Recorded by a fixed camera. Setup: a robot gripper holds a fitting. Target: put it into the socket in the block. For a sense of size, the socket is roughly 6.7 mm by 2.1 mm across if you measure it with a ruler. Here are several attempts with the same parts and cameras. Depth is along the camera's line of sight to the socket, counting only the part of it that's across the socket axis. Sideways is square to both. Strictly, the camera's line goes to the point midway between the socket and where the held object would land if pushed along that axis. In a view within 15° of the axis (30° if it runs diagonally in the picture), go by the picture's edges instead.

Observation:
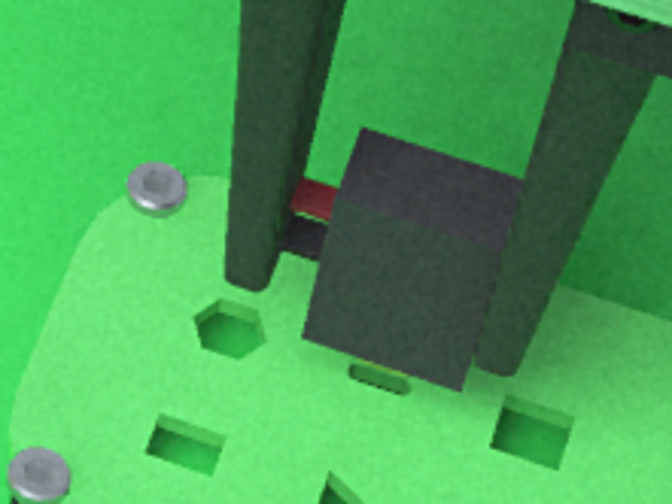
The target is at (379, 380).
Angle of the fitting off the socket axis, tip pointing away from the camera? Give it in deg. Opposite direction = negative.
0
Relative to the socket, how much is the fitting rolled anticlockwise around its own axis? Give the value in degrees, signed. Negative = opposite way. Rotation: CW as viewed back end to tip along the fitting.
0
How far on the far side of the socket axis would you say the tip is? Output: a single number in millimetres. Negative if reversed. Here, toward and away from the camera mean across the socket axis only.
0
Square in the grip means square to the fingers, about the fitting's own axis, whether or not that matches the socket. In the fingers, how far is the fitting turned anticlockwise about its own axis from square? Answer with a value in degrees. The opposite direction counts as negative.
0
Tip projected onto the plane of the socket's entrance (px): (379, 380)
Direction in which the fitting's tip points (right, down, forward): [0.01, 0.68, 0.73]
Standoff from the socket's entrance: 3 mm

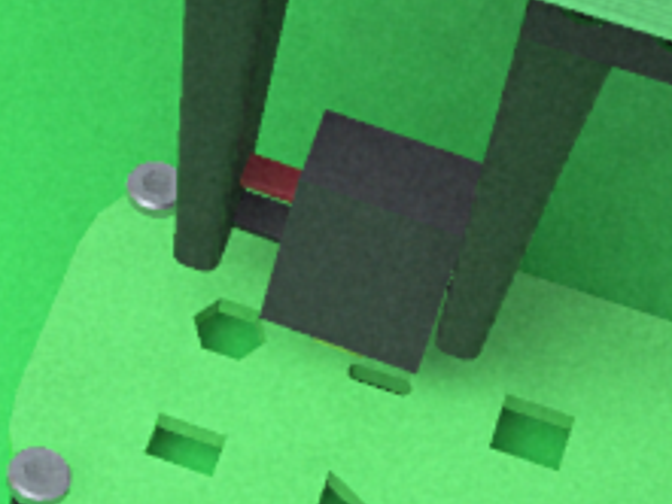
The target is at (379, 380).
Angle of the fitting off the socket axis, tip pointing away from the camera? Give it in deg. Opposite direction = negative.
0
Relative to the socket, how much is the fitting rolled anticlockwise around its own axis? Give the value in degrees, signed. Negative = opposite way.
0
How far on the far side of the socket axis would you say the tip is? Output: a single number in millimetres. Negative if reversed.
1
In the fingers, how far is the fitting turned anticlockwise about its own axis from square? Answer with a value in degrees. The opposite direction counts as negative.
0
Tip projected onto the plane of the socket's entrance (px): (335, 358)
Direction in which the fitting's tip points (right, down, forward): [-0.03, 0.67, 0.74]
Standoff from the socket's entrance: 2 mm

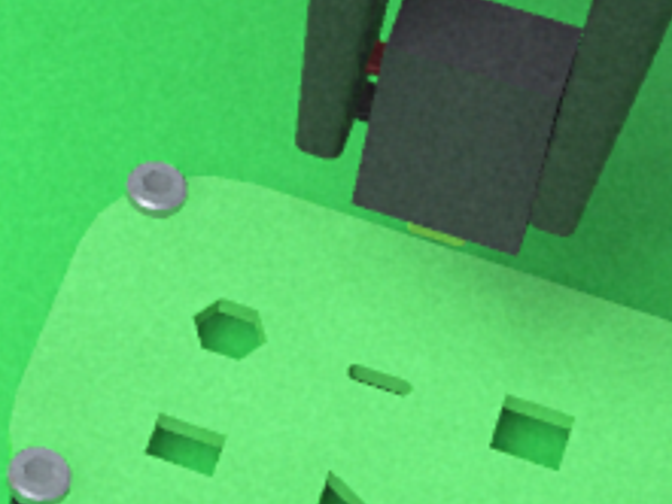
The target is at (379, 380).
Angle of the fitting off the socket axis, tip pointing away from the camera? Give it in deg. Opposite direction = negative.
-2
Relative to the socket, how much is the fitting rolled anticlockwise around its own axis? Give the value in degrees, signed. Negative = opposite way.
0
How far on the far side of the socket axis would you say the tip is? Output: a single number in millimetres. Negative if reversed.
3
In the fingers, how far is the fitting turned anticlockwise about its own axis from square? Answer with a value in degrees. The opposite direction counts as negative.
0
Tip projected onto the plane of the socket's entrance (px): (400, 364)
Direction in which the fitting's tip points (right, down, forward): [0.01, 0.71, 0.71]
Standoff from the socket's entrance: 23 mm

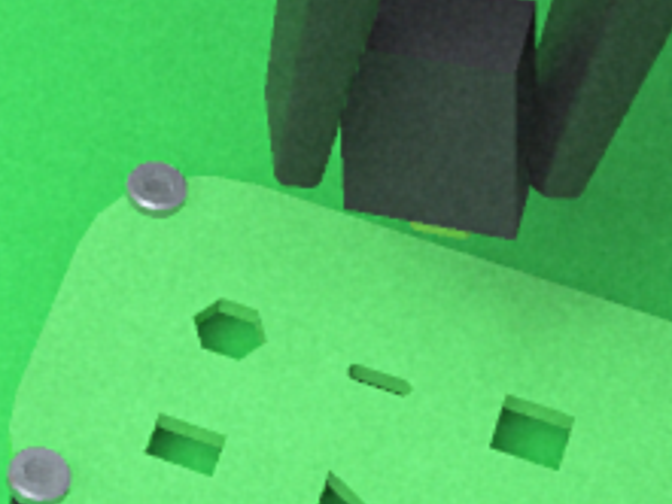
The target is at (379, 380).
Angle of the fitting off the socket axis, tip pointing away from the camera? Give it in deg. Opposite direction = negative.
-1
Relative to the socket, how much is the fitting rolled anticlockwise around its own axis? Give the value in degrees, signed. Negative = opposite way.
2
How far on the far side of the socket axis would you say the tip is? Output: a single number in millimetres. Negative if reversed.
0
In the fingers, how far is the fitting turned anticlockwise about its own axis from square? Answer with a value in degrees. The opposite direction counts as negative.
-20
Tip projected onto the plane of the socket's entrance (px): (398, 386)
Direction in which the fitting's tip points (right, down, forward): [0.17, 0.72, 0.67]
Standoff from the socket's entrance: 27 mm

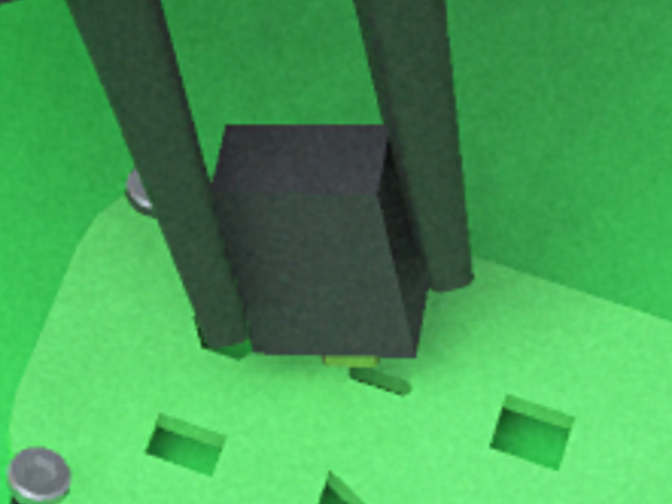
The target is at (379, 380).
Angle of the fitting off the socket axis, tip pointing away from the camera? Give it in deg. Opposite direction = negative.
-3
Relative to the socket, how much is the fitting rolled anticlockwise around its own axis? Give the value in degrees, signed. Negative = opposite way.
8
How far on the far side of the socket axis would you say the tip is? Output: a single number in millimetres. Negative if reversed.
0
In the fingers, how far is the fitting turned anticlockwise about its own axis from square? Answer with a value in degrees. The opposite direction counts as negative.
-21
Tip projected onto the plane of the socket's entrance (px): (349, 369)
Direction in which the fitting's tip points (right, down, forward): [0.29, 0.76, 0.58]
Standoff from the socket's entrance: 1 mm

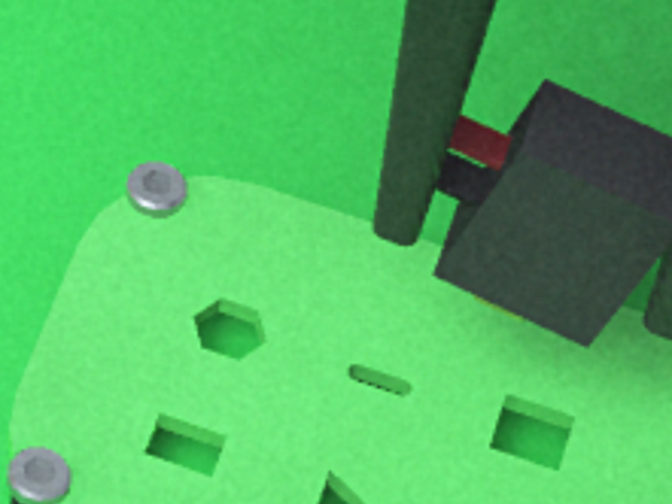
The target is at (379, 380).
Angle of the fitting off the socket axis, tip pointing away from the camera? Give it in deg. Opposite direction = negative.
2
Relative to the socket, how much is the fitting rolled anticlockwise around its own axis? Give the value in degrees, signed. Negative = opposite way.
0
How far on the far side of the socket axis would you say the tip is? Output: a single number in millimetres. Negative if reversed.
4
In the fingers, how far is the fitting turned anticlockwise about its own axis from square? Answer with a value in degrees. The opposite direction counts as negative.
0
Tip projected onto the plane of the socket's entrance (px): (478, 376)
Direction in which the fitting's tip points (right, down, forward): [-0.17, 0.60, 0.78]
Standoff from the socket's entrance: 12 mm

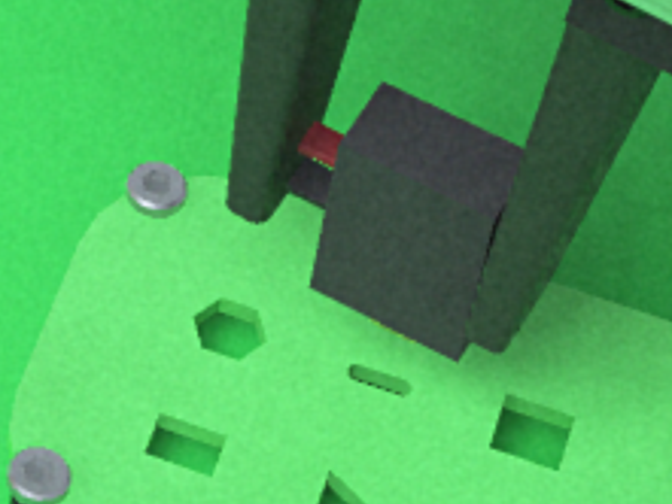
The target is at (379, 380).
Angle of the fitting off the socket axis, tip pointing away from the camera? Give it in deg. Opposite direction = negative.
0
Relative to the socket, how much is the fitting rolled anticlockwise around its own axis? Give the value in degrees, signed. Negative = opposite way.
-11
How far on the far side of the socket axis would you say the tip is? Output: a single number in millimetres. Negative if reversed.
3
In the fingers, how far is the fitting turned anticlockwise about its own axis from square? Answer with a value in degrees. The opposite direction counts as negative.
0
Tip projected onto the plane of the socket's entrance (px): (388, 355)
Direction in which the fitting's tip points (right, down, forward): [0.02, 0.69, 0.73]
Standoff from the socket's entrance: 5 mm

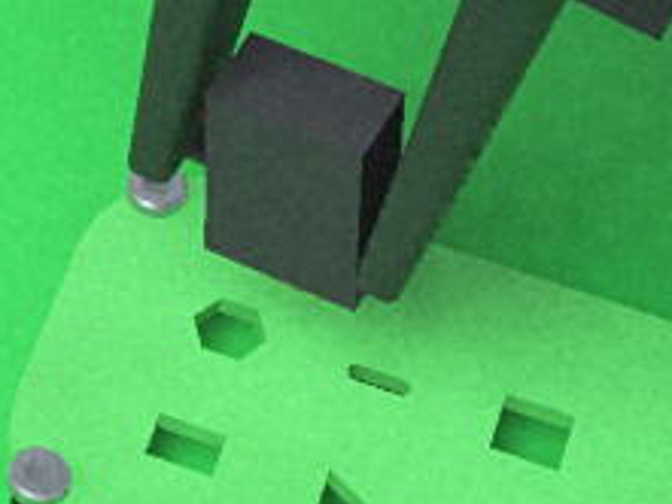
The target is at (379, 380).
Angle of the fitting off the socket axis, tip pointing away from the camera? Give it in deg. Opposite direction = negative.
-1
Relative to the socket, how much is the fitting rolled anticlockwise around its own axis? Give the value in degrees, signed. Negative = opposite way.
-11
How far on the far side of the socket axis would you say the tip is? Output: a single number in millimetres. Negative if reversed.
1
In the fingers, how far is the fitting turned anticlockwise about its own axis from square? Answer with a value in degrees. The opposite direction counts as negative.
-2
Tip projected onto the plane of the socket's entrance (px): (285, 345)
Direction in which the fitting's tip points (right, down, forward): [0.12, 0.72, 0.69]
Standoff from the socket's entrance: 10 mm
